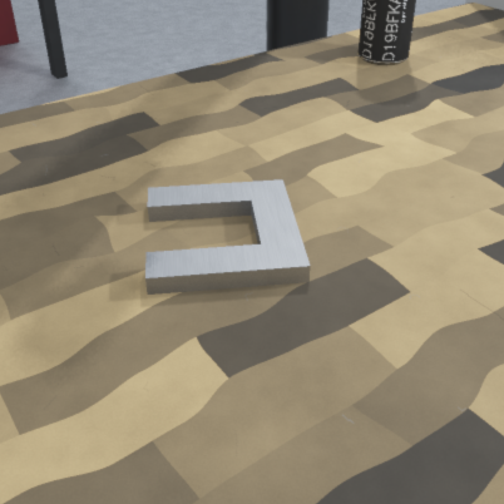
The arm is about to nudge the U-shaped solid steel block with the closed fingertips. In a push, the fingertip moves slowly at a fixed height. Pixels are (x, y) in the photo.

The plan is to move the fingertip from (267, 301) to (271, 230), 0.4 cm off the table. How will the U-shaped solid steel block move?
It slides, and turns counterclockwise by about 25° (seen from above).
